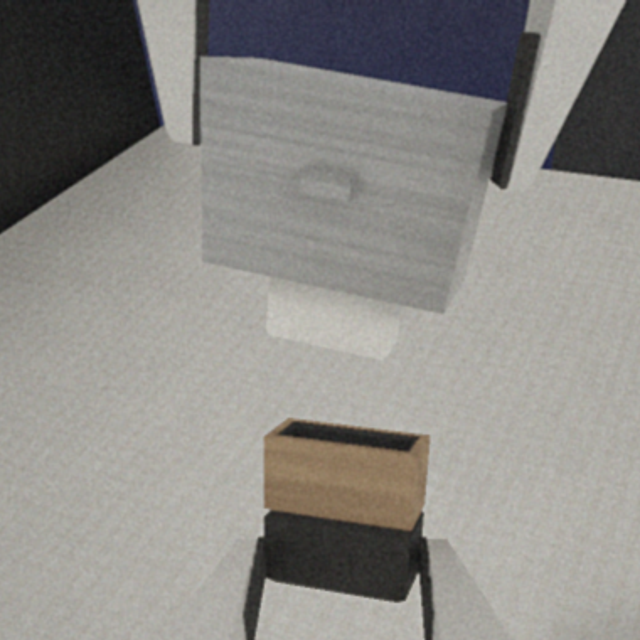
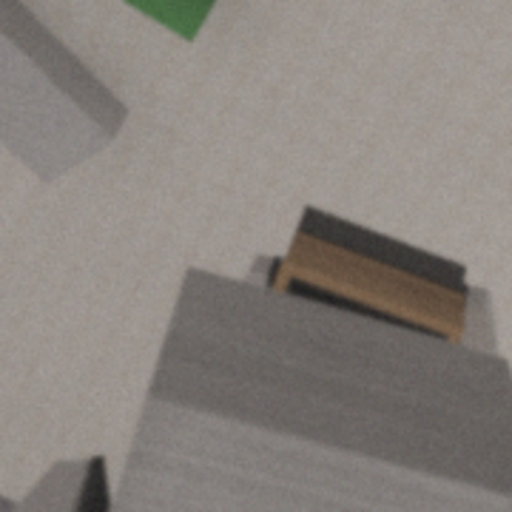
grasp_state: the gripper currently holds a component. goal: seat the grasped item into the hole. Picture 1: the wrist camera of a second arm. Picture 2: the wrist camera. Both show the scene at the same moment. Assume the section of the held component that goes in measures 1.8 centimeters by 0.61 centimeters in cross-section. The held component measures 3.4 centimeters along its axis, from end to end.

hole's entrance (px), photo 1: (348, 435)
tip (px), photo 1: (331, 341)
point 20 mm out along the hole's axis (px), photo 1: (354, 296)
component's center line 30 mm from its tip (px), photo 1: (359, 116)
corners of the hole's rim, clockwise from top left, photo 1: (280, 434), (296, 422), (415, 437), (406, 450)
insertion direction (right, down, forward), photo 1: [-0.05, 0.93, 0.37]
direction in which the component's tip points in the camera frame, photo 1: [-0.15, 0.85, 0.50]
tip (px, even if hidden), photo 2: (324, 336)
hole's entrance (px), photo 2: (358, 334)
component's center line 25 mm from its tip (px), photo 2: (318, 478)
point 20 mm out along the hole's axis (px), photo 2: (343, 407)
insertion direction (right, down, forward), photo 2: [0.07, -0.39, 0.92]
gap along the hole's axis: 13 mm
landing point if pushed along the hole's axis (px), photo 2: (335, 294)
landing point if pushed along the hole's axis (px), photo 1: (328, 425)

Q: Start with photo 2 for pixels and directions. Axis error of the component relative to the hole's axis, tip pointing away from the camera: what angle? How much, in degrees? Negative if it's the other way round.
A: -8

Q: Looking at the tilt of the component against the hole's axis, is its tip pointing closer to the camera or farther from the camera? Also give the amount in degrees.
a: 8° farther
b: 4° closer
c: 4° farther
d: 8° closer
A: d

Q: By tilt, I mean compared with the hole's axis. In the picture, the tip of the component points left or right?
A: left

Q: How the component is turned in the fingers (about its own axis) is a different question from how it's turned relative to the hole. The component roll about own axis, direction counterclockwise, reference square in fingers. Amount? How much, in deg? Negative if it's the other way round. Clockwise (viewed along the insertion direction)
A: -19

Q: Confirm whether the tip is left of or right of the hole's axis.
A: left

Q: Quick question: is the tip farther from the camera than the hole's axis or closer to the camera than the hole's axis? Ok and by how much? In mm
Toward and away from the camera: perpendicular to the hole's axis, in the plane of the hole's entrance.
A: closer, 4 mm

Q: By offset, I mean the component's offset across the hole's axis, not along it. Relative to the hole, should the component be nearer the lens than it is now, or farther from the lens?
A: Farther

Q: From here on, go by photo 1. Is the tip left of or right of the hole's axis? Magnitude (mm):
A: left, 3 mm

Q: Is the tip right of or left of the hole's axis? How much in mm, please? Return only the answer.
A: left, 3 mm

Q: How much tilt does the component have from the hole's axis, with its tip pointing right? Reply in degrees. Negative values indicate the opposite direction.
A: -5
